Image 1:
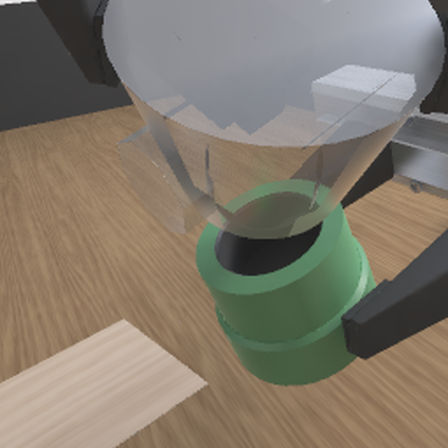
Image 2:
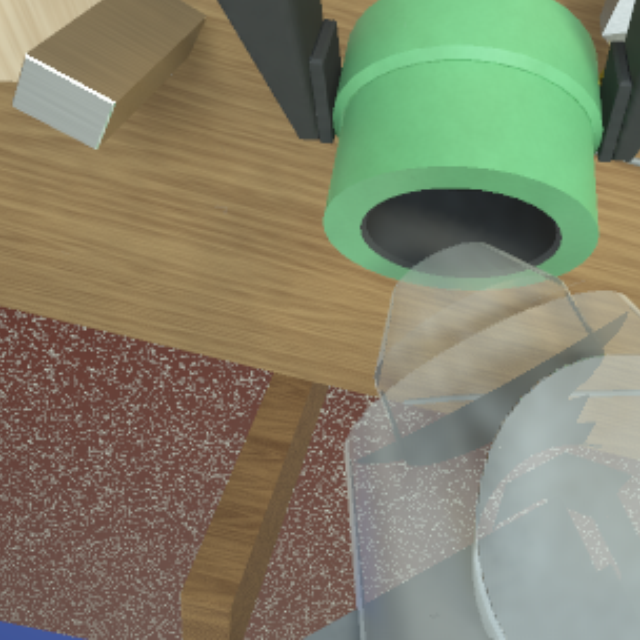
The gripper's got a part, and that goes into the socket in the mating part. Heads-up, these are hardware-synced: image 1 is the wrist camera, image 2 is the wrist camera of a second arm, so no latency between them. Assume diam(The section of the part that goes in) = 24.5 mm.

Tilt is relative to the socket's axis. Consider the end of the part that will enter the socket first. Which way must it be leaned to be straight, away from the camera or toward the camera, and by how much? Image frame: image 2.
Toward the camera, 5°

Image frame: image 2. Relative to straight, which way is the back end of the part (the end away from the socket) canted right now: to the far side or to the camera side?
Camera side

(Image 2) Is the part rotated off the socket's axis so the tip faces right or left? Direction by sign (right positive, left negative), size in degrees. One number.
-28

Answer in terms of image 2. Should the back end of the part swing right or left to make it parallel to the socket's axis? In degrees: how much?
Left, 28°

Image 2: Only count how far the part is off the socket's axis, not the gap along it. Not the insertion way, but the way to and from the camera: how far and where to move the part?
2 mm farther from the camera

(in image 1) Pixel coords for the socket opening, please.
(268, 230)

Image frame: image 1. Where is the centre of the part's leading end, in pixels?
(260, 202)

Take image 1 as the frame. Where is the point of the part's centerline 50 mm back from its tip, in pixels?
(275, 33)

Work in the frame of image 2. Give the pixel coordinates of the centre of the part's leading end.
(444, 276)

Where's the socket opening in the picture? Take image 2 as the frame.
(461, 238)

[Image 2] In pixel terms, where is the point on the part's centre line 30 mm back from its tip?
(566, 529)

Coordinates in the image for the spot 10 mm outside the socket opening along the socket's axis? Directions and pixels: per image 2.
(456, 312)

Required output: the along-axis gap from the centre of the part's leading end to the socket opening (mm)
6 mm

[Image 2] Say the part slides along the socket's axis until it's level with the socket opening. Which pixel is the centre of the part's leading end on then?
(448, 231)

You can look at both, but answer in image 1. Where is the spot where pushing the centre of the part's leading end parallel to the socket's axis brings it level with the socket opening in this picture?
(269, 222)

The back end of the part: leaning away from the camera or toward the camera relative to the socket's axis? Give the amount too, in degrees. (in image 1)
Toward, 24°

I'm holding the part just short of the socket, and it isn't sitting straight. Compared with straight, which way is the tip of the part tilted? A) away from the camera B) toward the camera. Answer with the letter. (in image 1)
A
